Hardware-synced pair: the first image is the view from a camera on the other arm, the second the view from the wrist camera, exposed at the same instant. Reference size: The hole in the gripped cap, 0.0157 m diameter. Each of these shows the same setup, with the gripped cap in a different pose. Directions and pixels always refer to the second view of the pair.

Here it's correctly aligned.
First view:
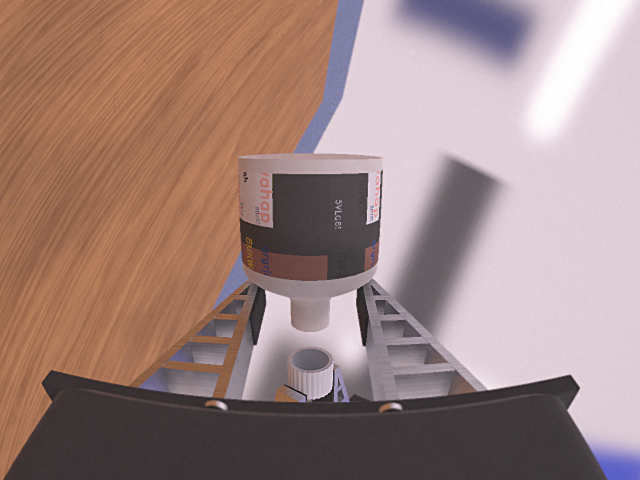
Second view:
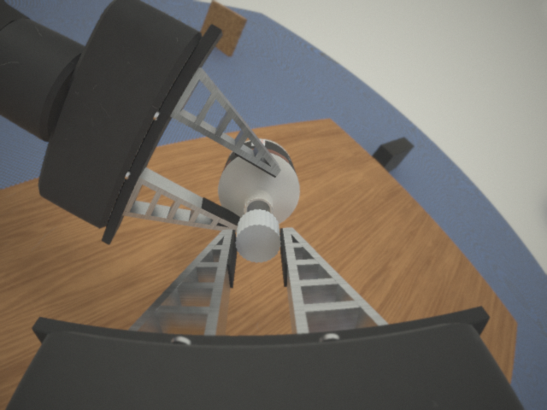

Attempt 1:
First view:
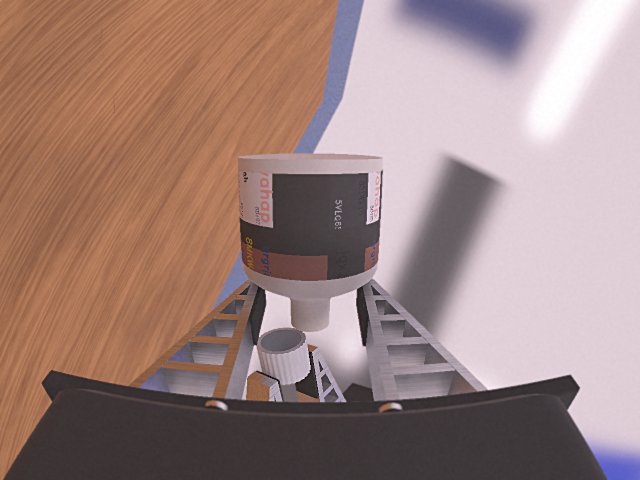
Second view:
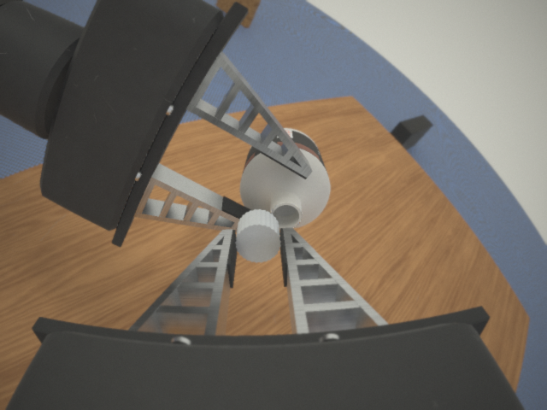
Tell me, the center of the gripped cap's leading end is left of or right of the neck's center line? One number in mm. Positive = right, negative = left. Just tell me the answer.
-12.7

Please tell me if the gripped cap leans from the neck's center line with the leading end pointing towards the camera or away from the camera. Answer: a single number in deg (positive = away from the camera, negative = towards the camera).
6

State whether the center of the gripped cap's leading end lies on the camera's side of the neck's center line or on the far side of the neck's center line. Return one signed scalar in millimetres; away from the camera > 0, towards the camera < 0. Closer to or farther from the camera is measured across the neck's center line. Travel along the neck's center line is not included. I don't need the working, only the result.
4.8
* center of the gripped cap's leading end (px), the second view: (258, 227)
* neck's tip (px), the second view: (286, 216)

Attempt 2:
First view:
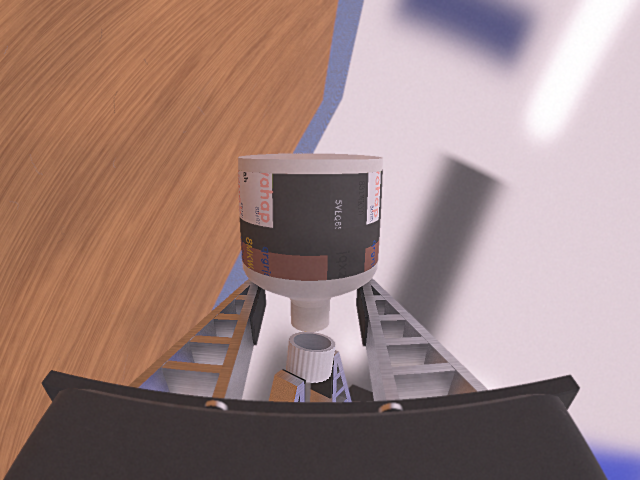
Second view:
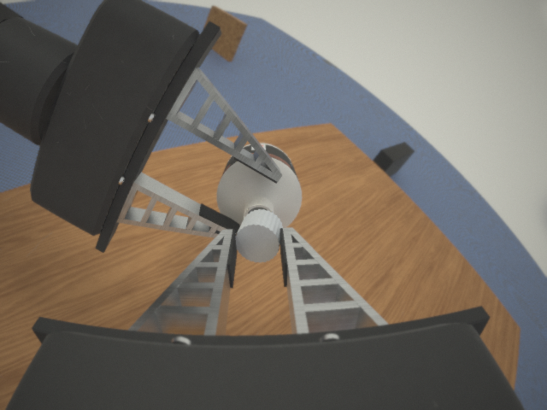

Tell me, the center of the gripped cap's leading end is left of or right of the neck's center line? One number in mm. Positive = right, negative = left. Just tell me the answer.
1.7

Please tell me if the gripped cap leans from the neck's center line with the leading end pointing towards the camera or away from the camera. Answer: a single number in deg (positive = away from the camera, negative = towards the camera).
-1

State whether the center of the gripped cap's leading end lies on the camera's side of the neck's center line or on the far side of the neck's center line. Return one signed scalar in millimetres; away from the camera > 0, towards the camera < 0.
0.1
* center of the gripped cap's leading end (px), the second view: (262, 228)
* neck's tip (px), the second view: (258, 218)

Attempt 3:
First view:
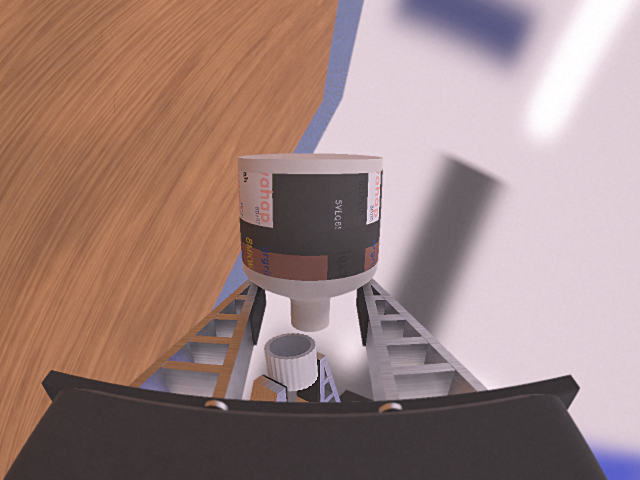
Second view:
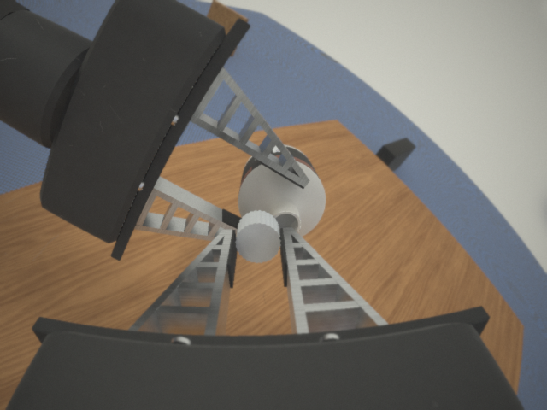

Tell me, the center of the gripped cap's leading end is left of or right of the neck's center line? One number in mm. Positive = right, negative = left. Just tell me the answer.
-13.1

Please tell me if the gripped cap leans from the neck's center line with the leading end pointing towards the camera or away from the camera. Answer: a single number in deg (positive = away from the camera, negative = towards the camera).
4

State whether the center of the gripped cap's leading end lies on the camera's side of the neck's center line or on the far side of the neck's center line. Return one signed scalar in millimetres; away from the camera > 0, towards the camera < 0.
-0.9
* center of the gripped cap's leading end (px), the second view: (258, 229)
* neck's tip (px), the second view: (285, 225)

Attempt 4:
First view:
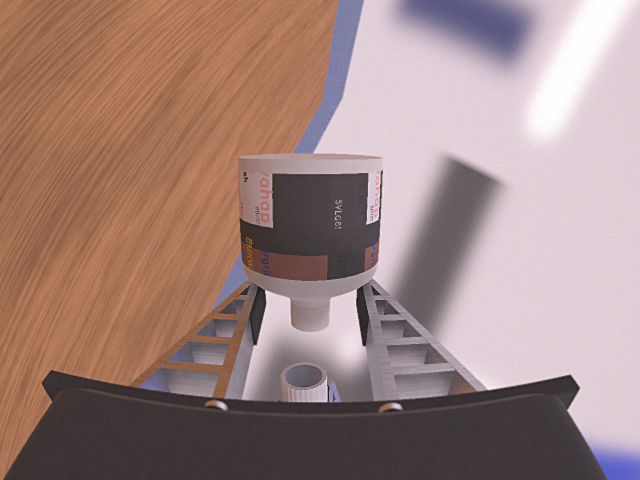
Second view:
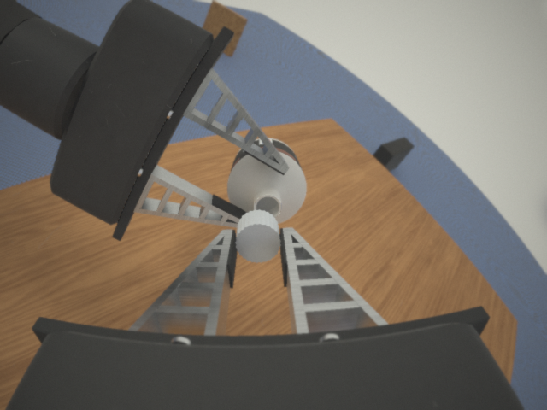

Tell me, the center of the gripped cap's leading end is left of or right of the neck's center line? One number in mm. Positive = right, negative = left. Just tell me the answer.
-5.1

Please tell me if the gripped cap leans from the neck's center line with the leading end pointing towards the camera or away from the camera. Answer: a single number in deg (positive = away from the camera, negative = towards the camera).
2

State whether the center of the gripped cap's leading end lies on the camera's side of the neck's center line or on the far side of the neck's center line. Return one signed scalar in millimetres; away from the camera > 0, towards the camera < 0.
-0.2
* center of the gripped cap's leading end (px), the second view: (257, 228)
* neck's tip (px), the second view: (267, 207)

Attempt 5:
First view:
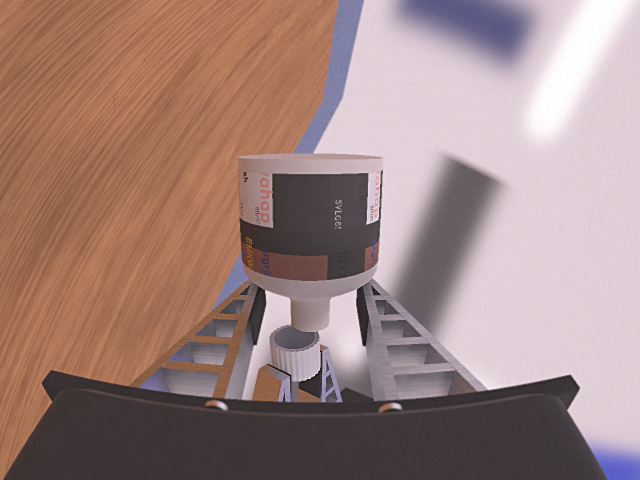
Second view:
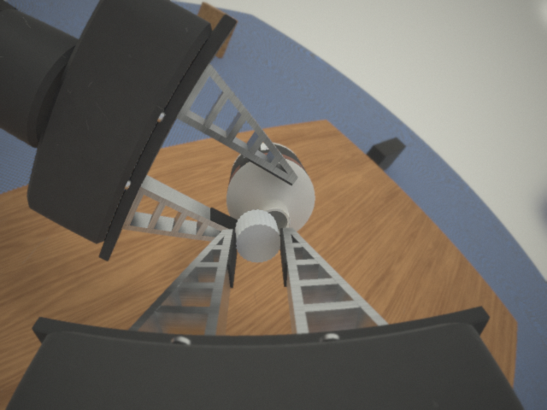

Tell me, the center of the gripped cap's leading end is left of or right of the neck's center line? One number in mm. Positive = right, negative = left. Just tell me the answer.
-8.8

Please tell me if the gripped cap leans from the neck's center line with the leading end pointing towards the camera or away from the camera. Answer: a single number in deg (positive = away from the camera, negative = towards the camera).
0

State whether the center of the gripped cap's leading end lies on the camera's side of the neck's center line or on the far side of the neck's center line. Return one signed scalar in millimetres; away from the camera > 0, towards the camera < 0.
0.5
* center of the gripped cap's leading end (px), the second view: (256, 228)
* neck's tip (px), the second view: (274, 222)
